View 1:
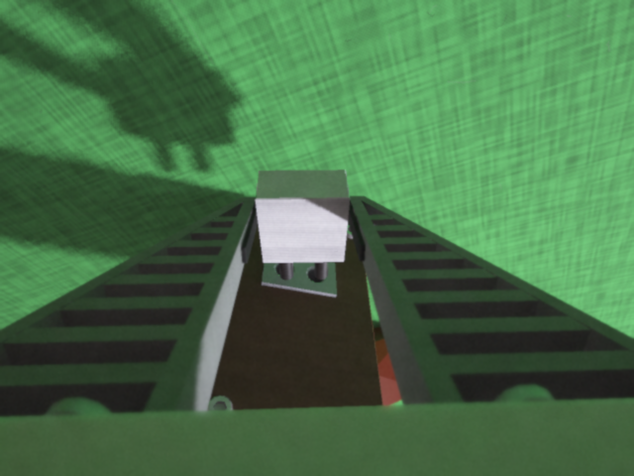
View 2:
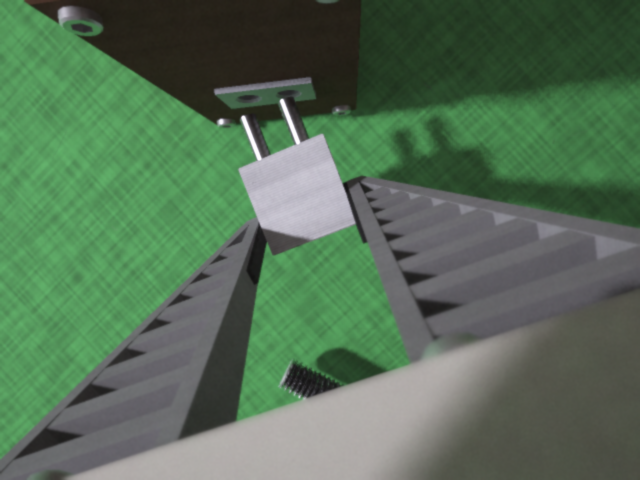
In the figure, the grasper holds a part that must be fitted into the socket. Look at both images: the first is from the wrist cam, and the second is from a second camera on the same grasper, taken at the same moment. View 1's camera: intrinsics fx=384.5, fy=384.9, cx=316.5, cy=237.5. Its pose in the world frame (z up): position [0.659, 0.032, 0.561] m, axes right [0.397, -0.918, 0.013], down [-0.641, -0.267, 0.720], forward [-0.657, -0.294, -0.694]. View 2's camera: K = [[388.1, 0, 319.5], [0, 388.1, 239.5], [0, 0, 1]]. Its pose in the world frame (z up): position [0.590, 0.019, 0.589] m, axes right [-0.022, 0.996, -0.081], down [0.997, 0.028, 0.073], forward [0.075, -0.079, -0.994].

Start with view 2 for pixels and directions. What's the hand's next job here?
Tilt the part's tail end 16 degrees left and 3 degrees to the far side, pivoting on its tip. Move the part 0.9 mm right and 5.0 mm to the far side. Then guide it straight in.
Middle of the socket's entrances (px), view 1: [300, 271]
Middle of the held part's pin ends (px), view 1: [303, 274]
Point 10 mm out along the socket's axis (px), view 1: [308, 254]
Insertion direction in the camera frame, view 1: [-0.29, 0.67, 0.69]
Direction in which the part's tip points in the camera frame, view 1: [-0.02, 0.70, 0.71]
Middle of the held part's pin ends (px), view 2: [266, 109]
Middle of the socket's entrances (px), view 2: [268, 96]
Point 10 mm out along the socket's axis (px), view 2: [271, 130]
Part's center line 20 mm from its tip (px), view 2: [292, 174]
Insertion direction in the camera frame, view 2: [-0.09, -0.99, -0.07]
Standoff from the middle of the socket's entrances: 4.9 mm
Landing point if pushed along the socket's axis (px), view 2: [264, 91]
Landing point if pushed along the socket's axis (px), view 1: [300, 282]
